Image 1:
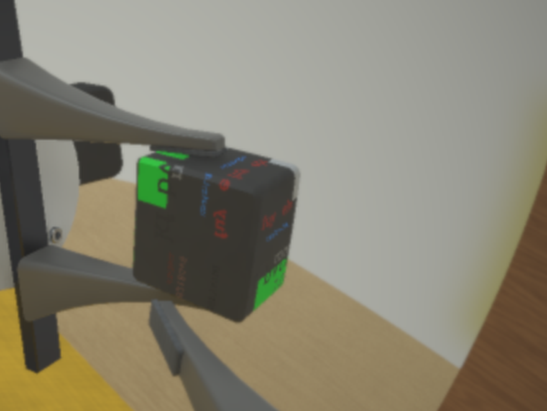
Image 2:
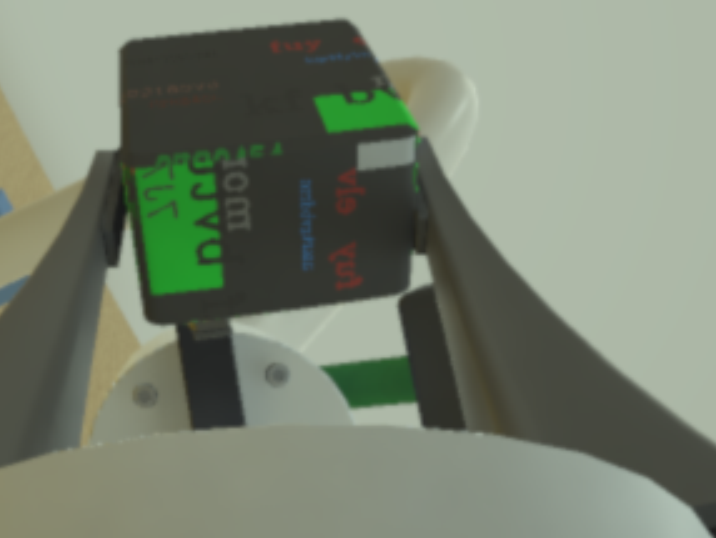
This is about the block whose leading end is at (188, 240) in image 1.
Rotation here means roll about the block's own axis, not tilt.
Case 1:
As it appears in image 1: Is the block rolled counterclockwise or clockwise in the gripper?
Clockwise

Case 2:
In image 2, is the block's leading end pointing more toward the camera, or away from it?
Away

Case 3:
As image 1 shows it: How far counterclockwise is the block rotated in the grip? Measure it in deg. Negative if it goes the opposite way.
-7

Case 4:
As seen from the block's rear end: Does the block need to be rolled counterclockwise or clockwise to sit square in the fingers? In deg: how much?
7° clockwise
